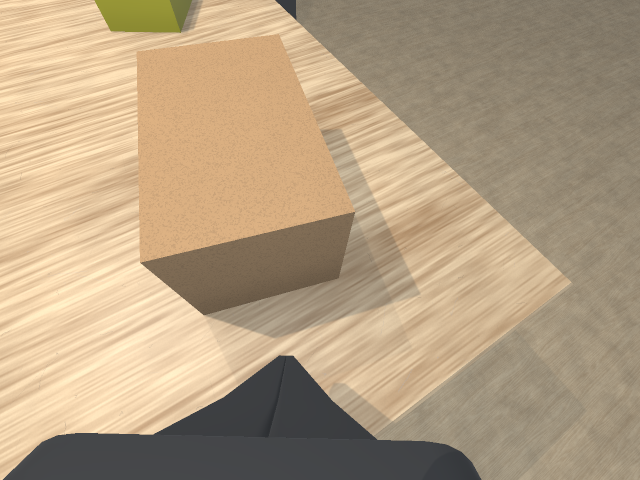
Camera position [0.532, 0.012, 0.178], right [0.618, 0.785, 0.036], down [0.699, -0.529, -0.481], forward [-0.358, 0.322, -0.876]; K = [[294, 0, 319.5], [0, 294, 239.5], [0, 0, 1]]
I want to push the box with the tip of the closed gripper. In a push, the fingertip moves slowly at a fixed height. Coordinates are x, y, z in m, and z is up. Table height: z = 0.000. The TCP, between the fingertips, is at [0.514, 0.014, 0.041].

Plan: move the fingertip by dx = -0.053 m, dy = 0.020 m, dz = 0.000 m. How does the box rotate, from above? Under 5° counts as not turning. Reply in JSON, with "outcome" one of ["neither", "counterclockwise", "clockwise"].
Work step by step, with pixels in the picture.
The push goes from [286, 360] to [259, 247].
In the picture, it goes mostly up.
The center of mass is at [242, 170].
The push's line passes through the center of mass.
Pushing up, through the center of mass, slides it with almost no turn.
Answer: {"outcome": "neither"}
